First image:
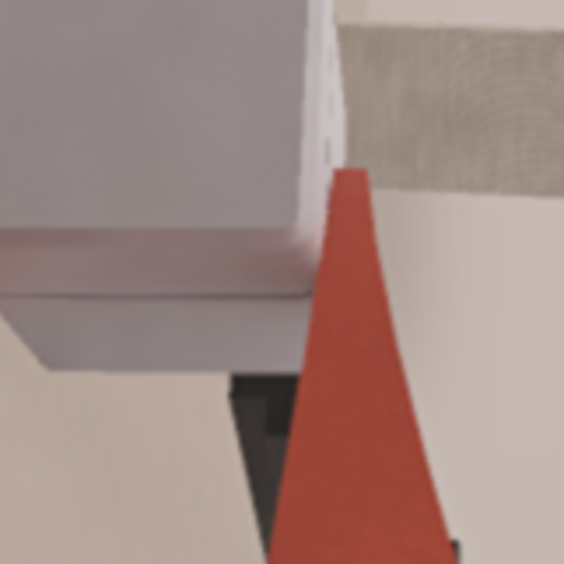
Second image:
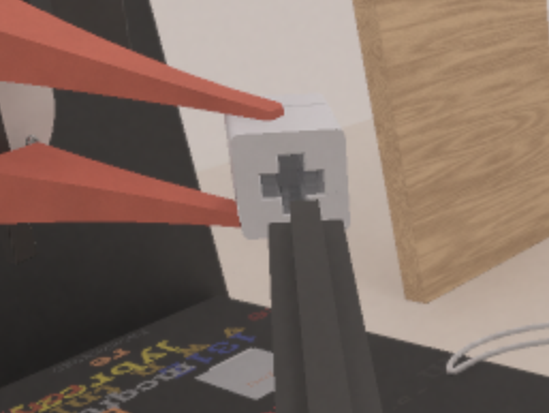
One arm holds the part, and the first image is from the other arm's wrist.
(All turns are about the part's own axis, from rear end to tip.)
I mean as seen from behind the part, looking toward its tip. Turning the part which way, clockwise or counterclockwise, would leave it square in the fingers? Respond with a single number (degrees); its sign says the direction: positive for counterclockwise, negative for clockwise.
+2.4
